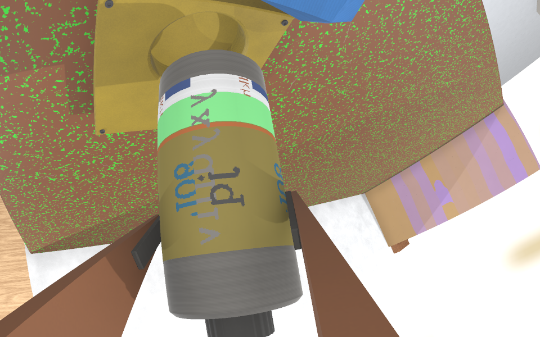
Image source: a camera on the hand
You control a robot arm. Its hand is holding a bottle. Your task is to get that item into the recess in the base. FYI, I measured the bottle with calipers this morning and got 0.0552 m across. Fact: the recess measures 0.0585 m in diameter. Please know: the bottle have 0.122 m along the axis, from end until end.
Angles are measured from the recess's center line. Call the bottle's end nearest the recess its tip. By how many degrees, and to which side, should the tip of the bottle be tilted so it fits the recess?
11.8° to the left
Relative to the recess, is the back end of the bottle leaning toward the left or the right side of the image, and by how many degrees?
Toward the left side, 11.8 degrees
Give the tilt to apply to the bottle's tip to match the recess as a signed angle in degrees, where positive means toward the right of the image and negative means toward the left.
-11.8°
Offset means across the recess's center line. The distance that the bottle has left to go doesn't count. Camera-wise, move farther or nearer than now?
Farther
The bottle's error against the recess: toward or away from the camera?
Toward
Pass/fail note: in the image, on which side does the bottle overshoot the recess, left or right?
Right
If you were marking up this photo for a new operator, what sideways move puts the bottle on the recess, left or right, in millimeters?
Left, 1.1 mm
